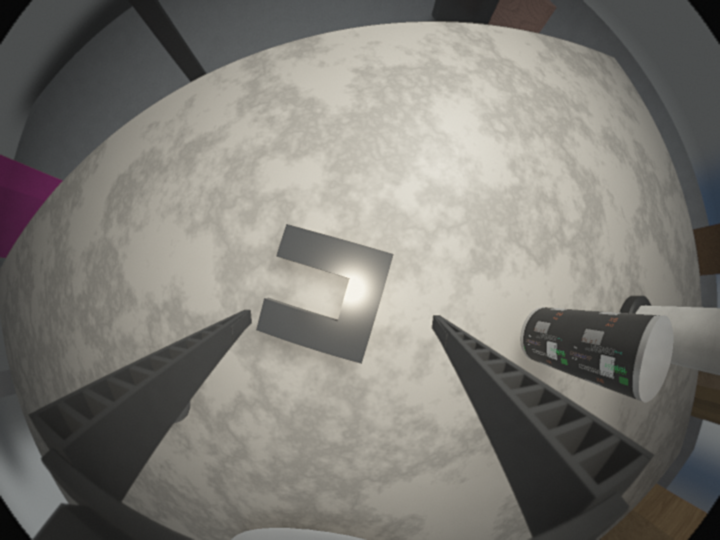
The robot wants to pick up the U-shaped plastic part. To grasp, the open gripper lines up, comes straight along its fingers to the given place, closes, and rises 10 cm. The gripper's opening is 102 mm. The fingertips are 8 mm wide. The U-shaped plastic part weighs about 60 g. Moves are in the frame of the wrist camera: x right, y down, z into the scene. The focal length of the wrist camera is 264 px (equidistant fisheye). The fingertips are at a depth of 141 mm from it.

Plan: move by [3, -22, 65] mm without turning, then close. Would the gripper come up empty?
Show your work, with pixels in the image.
Open fingertips: [285, 276] and [414, 279]
Their height above the table: 6 mm
Way in: clear.
The fingers overlap it by 7 mm from their tips.
Width at the pads: 29 mm
Once gripped, the pads press on it about 15° from head-on.
Weight: about 60 g
Center of mass: [329, 295]
The pads can hold that.
Answer: No.

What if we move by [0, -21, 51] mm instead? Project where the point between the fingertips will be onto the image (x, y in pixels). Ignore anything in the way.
[344, 279]

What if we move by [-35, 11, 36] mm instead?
[293, 324]

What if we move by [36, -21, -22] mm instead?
[415, 284]

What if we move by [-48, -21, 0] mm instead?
[254, 282]
